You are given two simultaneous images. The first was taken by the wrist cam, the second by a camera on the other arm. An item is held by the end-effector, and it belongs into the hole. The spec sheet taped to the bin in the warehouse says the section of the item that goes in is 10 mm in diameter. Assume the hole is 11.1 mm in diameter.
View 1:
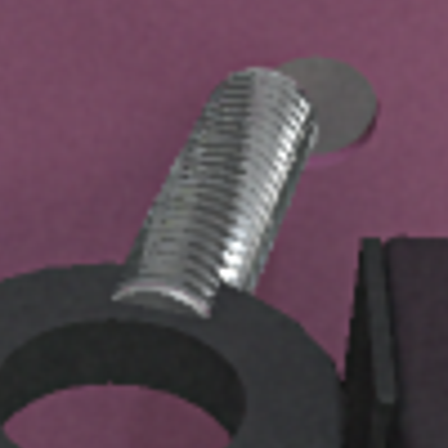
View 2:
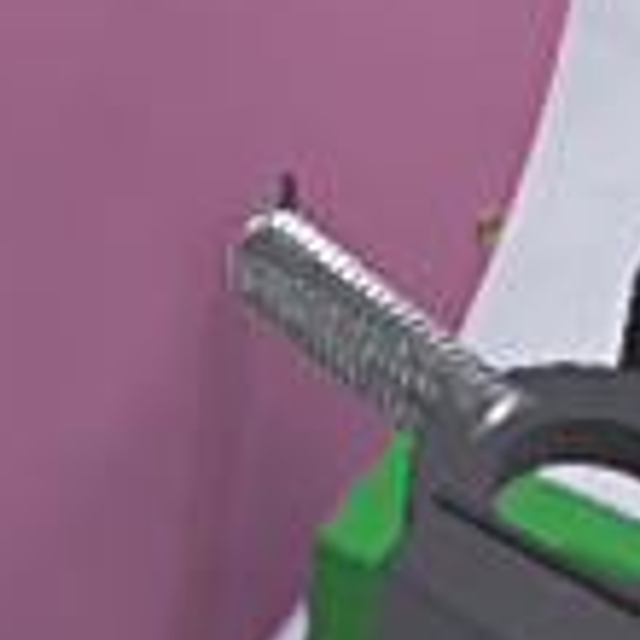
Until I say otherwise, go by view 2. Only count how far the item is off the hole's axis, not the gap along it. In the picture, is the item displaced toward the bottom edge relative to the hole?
Yes
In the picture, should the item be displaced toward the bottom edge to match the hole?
No
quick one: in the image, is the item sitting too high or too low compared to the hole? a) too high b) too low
b
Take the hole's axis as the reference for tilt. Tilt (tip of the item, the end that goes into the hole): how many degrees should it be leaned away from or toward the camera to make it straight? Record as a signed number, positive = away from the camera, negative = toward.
-10.4°
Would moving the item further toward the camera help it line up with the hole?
No
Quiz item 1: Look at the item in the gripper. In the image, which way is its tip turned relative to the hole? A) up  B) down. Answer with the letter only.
A
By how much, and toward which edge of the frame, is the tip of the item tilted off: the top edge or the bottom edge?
10.3° toward the top edge
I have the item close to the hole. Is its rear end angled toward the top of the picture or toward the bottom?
Bottom
